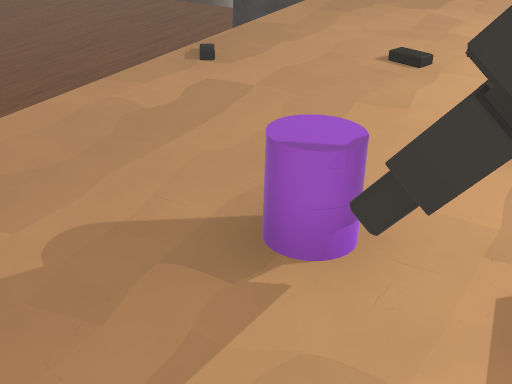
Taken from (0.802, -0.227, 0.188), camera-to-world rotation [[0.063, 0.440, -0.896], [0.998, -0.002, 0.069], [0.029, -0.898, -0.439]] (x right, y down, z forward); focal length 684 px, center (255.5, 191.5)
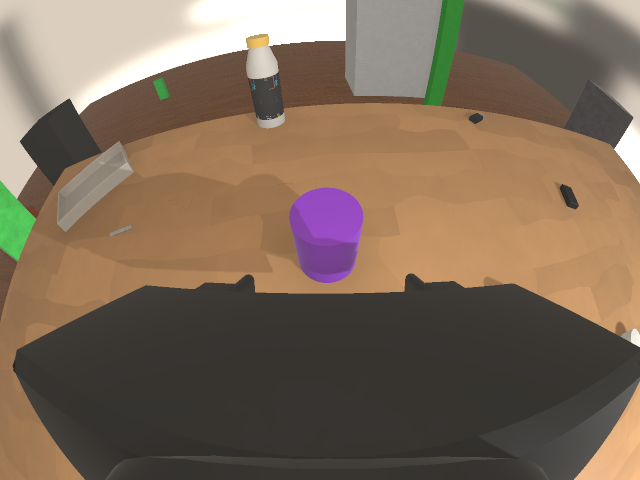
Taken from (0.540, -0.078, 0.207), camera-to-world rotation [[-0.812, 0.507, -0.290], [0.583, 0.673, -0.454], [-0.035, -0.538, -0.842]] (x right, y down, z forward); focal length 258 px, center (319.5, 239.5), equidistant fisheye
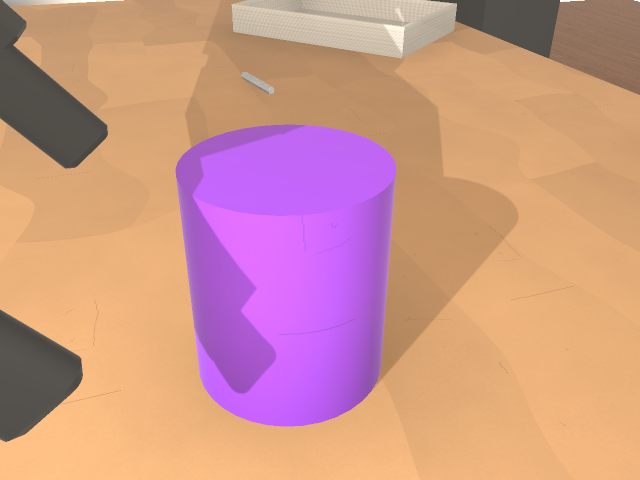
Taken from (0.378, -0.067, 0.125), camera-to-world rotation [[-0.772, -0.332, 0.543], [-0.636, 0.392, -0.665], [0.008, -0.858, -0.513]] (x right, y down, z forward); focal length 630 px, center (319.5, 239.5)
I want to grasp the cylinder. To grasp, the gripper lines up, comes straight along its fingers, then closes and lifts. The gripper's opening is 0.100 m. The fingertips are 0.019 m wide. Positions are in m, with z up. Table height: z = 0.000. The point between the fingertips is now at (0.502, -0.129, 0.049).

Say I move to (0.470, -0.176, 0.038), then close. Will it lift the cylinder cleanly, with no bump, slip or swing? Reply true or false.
true
